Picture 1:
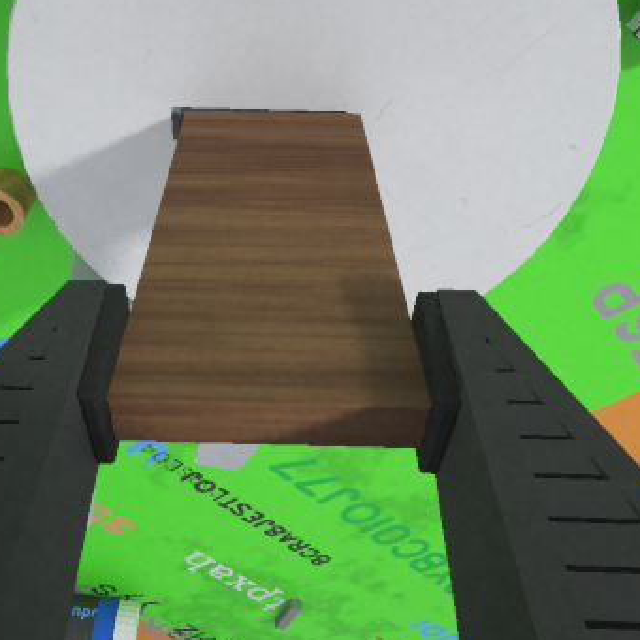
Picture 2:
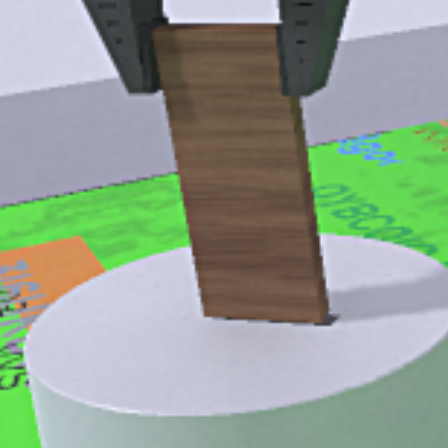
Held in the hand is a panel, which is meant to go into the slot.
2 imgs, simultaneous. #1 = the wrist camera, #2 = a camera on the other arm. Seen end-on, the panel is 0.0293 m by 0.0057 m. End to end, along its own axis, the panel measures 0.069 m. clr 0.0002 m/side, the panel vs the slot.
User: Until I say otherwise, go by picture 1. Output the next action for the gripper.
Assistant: Swing the panel's back end 3.6° away from the camera, pivoting on its tip. Shift the panel 2.4 mm left. Then push it straight in.
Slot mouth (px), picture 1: (258, 126)
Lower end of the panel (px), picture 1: (272, 127)
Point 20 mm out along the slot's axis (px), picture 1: (254, 187)
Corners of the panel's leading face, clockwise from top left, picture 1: (185, 110), (360, 113), (357, 145), (187, 142)
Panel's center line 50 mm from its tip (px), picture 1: (269, 304)
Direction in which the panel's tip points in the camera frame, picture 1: [0.03, -0.63, 0.78]
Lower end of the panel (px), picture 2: (266, 314)
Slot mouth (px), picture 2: (276, 316)
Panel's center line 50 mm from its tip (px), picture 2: (234, 110)
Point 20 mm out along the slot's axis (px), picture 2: (266, 236)
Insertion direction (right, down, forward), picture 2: [0.05, 0.93, 0.36]
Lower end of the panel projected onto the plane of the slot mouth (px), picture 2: (266, 316)
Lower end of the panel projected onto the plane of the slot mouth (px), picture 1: (272, 126)
